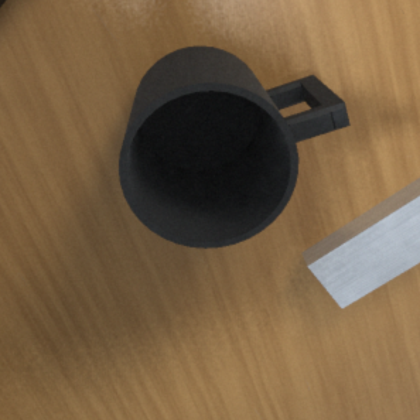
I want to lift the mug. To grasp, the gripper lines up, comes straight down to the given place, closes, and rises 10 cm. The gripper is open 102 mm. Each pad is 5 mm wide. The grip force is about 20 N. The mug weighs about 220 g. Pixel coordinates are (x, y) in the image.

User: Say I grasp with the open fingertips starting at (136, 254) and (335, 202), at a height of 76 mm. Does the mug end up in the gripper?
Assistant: No.
